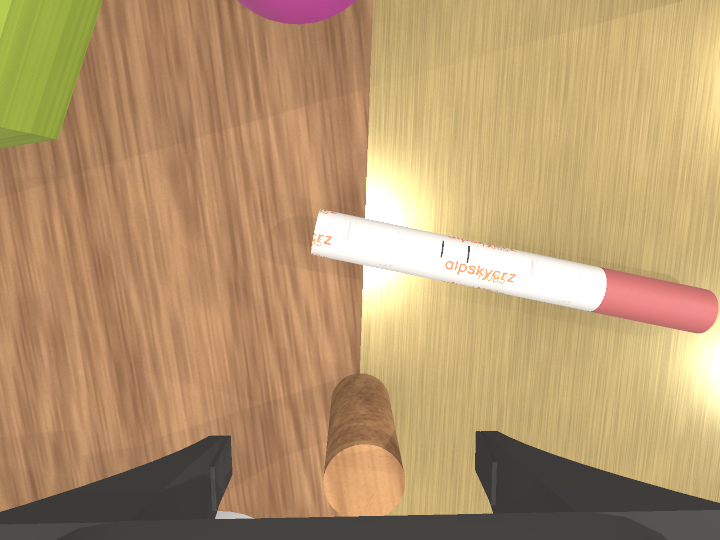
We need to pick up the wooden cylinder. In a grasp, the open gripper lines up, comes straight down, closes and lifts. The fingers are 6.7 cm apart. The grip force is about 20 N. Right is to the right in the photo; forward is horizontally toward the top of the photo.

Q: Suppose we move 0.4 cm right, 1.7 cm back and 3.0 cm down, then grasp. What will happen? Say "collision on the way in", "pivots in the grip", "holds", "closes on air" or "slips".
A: holds
